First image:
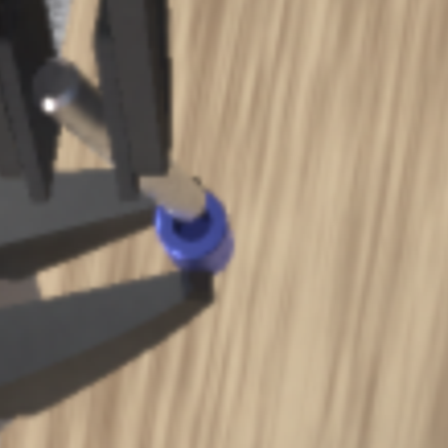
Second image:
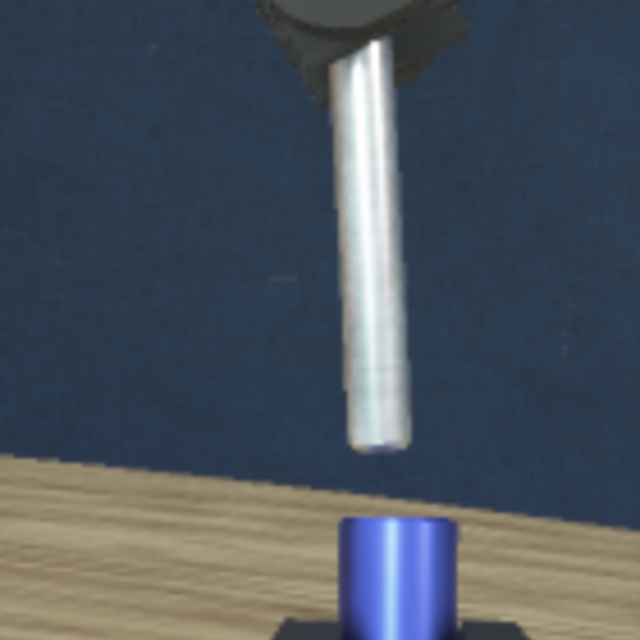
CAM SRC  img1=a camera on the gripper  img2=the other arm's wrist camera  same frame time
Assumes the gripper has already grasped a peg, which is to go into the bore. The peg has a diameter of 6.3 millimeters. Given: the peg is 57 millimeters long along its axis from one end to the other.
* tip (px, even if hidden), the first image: [187, 202]
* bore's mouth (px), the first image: [191, 222]
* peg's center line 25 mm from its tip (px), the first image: [138, 158]
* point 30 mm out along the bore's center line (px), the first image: [174, 180]
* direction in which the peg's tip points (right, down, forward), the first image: [0.19, 0.19, 0.96]
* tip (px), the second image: [380, 449]
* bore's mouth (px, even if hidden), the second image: [398, 519]
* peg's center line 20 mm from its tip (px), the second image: [371, 252]
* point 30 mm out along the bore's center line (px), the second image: [399, 230]
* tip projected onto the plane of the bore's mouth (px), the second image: [380, 519]
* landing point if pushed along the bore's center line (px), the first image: [191, 211]

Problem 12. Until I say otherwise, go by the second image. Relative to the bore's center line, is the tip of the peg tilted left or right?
right

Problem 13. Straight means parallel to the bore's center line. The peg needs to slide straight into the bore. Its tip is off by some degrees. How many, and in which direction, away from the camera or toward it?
11 degrees, away from the camera.

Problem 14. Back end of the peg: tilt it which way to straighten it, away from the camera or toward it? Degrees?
Away from the camera, 11°

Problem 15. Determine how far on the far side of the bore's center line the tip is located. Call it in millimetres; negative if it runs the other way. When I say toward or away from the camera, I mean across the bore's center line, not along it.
+0.1

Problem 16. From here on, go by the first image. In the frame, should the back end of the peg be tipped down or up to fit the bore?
down

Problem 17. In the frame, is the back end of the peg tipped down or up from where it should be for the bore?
up

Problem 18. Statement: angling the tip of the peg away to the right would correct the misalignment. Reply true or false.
false

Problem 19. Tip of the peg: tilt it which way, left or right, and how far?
11° to the left
